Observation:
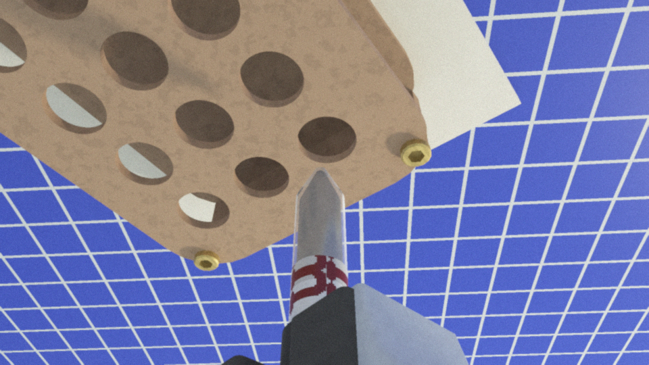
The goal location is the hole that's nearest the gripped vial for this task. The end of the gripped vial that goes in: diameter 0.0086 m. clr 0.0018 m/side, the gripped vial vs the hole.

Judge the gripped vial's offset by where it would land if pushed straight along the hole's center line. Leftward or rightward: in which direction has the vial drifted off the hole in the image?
Leftward

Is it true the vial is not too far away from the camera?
Yes
